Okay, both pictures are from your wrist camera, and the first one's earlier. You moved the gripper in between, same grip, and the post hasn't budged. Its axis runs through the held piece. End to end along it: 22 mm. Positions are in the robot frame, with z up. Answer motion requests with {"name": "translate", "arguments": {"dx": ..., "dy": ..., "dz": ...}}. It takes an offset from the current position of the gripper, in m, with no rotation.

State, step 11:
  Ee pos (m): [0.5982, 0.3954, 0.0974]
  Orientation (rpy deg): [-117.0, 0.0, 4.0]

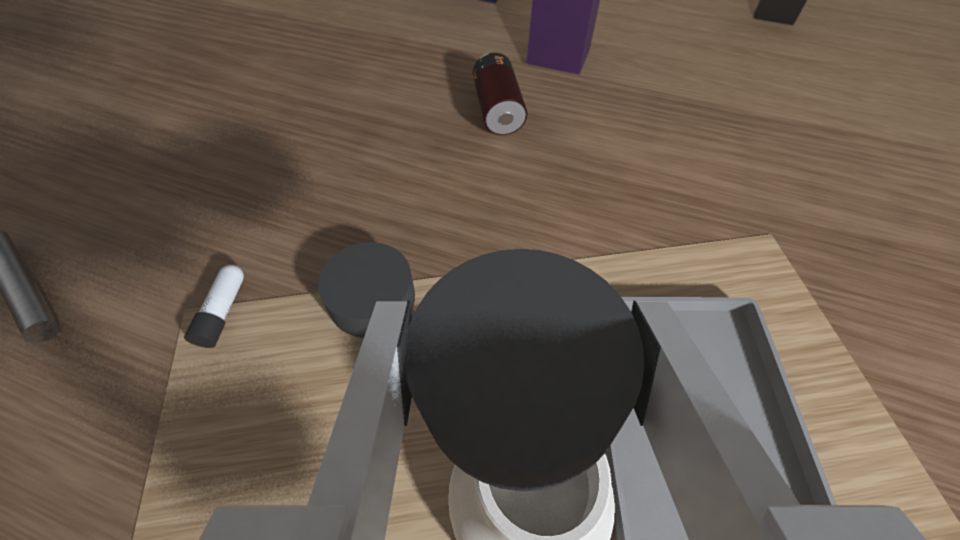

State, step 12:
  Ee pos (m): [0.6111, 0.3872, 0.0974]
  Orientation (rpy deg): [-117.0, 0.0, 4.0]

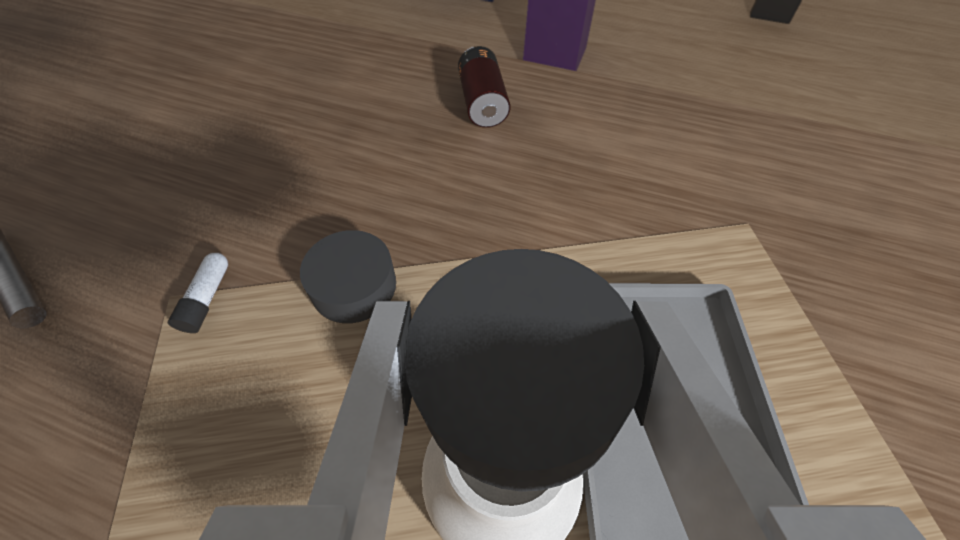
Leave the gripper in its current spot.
{"name": "translate", "arguments": {"dx": 0.0000, "dy": 0.0000, "dz": 0.0000}}

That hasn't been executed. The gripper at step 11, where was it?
[0.5982, 0.3954, 0.0974]
